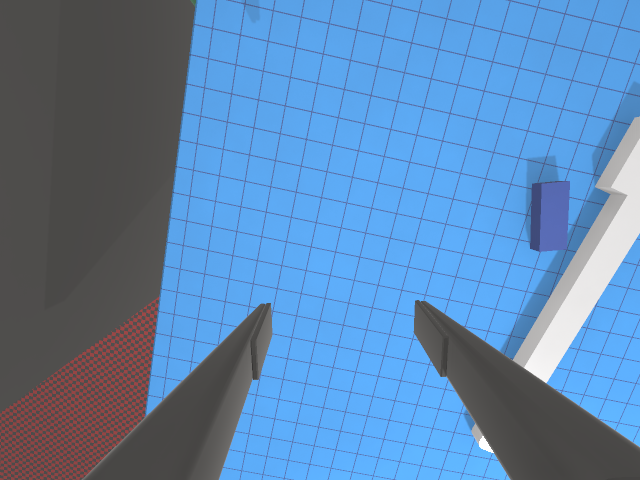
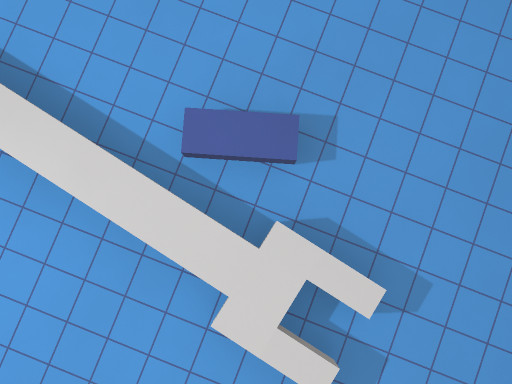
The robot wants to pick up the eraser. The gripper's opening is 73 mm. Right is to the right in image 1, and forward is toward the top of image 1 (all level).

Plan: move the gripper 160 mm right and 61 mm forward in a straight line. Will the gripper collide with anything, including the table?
No.
